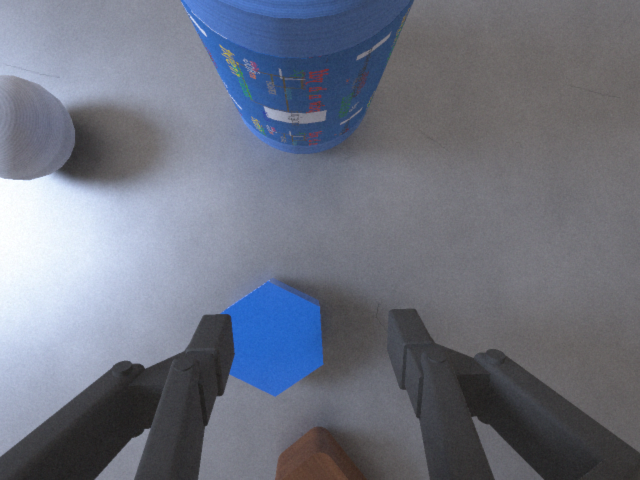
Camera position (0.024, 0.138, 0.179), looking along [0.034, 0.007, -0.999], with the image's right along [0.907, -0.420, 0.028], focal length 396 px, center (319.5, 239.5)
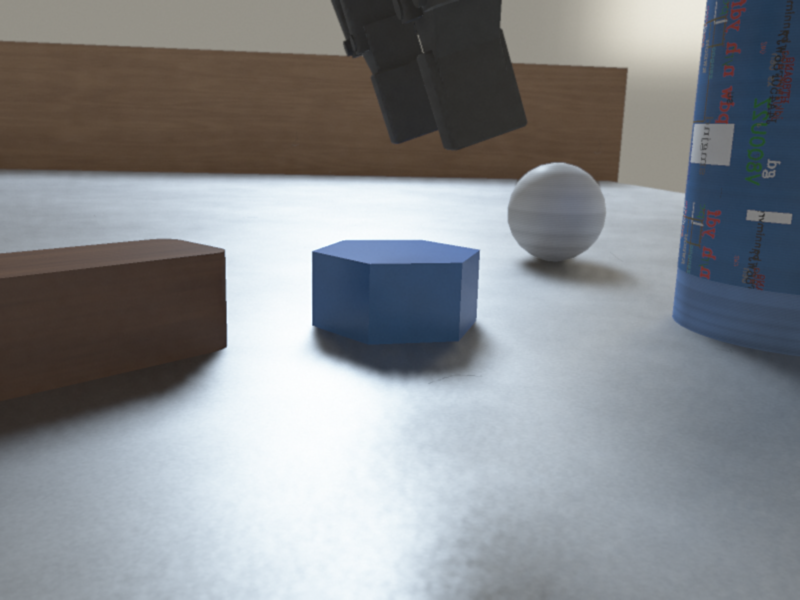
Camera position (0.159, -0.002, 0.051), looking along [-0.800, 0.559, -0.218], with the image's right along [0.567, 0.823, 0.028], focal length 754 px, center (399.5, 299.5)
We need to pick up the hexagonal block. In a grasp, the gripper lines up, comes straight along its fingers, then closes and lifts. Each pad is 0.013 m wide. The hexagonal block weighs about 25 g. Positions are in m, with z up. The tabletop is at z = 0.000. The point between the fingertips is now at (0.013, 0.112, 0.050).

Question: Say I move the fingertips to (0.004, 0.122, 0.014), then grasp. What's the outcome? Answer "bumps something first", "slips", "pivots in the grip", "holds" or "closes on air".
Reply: holds
